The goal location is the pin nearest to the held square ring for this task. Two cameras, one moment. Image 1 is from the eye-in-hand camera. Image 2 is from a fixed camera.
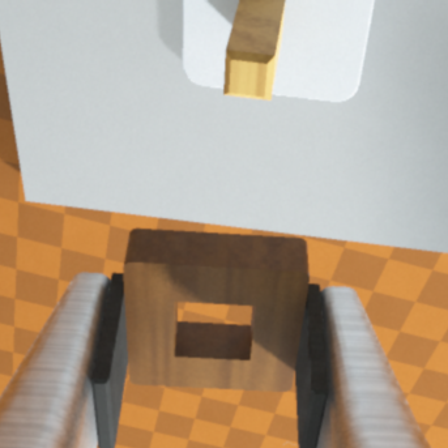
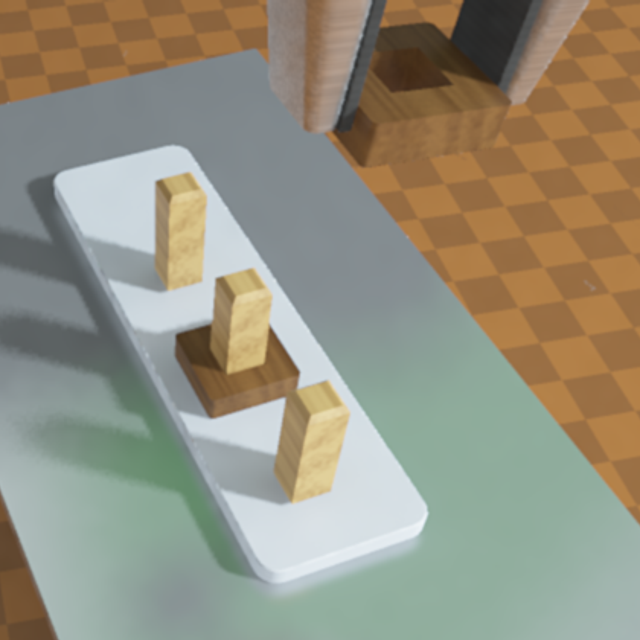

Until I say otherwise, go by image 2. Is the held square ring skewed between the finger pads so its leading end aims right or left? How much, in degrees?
0.0 deg
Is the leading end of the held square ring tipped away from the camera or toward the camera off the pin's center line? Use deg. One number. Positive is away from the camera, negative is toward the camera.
-3.5
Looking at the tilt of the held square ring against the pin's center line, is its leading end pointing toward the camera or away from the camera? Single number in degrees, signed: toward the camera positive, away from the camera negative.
+3.5
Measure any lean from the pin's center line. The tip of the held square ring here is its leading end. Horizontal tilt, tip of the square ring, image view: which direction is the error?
Left
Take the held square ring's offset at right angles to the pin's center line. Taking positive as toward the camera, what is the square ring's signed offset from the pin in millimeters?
-1.6 mm
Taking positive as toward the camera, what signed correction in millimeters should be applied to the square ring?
+1.6 mm
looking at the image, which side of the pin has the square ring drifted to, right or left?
right
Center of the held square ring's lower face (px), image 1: [215, 296]
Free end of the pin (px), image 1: [248, 78]
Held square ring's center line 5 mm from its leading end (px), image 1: [214, 318]
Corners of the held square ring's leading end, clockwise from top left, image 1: [129, 226], [308, 236], [289, 356], [134, 348]
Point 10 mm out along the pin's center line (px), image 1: [242, 101]
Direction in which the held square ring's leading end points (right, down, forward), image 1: [0.00, -0.70, 0.71]
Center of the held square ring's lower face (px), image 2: [391, 114]
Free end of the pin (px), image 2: [319, 397]
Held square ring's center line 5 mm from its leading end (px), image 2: [399, 87]
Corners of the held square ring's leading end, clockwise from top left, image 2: [289, 81], [417, 65], [497, 148], [361, 170]
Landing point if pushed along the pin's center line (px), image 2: [329, 394]
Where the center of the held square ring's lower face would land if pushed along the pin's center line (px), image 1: [259, 80]
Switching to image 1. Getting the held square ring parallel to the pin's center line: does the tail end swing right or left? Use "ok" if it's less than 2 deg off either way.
Left
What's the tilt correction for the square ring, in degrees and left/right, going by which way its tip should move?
5.8° right
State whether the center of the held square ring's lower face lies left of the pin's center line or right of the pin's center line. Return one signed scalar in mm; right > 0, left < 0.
+2.7
